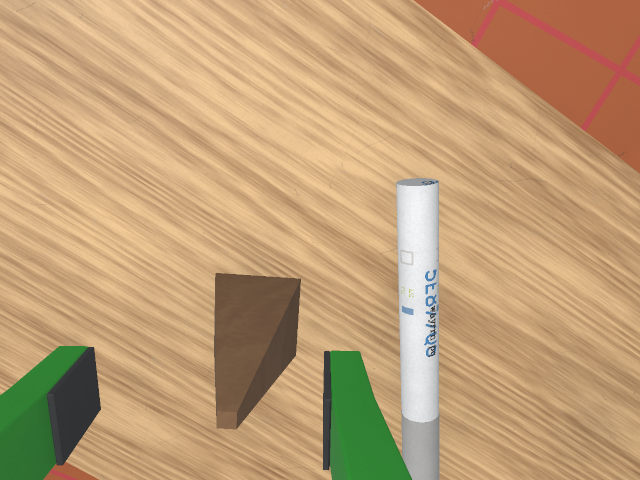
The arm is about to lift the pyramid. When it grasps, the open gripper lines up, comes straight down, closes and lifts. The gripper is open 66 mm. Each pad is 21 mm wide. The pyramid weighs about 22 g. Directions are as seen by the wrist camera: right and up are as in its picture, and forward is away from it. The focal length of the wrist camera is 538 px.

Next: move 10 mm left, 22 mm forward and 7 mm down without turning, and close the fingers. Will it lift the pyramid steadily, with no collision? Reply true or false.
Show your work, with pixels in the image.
Open fingertips: (95, 383) and (293, 386)
Their height above the table: 52 mm
Way in: clear.
The fingers overlap it by 22 mm from their tips.
Width at the pads: 16 mm
Once gripped, the pads press on it about 10° from head-on.
Weight: about 22 g
Center of mass: (249, 338), 0 mm horizontally from the middle of where it's gripped
The pads can hold that.
Answer: true
